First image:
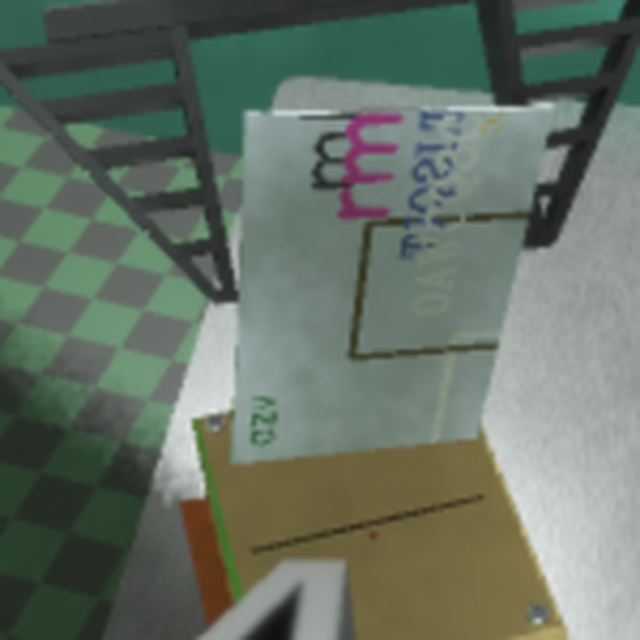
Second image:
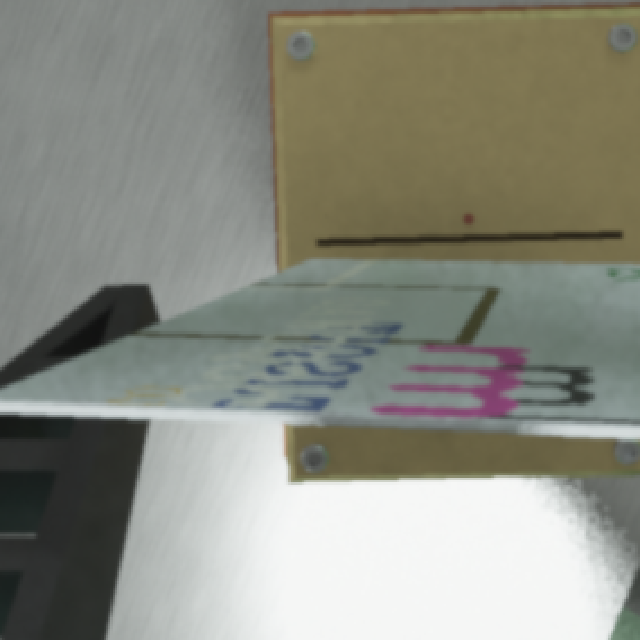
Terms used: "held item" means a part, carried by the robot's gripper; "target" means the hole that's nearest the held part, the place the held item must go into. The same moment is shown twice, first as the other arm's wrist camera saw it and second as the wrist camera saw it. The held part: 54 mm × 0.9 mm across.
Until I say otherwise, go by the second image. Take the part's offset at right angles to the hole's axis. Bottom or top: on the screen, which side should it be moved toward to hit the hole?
top

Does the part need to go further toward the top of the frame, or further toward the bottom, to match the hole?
Further toward the top

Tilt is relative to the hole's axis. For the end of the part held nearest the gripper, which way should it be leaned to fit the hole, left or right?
right

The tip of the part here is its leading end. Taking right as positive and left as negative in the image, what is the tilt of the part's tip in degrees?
8.2°

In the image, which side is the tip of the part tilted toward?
Right

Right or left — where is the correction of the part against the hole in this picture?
Left

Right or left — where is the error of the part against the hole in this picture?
Right

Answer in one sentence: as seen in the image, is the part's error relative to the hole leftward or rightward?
Its error is rightward.
